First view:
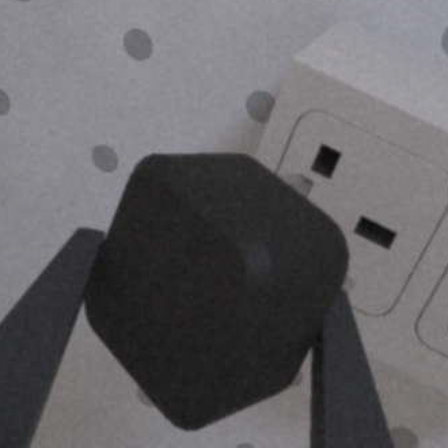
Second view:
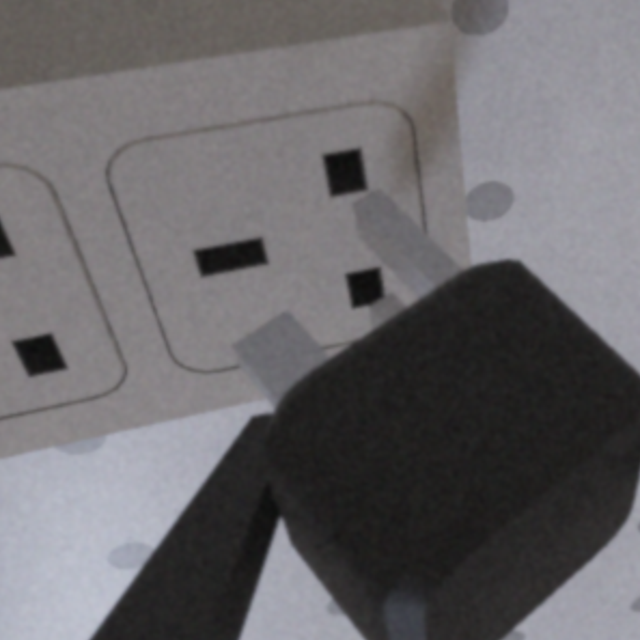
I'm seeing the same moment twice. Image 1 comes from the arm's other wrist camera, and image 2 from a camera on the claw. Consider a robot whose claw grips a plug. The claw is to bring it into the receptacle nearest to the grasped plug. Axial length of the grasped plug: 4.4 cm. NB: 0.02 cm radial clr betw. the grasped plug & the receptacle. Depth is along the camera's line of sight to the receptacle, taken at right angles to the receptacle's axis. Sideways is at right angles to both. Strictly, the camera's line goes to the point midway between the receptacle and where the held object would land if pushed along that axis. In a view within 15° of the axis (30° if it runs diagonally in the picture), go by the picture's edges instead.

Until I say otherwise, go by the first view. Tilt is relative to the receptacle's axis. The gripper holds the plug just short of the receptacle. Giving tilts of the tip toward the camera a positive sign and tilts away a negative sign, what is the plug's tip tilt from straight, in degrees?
-9°

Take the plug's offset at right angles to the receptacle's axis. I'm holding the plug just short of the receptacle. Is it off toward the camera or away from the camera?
It's off away from the camera.

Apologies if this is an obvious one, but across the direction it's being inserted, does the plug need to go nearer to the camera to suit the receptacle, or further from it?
nearer

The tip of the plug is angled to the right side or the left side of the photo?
It is angled to the right side.

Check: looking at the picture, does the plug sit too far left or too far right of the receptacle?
Too far left

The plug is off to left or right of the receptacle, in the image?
Left

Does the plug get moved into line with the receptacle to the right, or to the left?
right

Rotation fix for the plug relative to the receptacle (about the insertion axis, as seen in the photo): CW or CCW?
CW
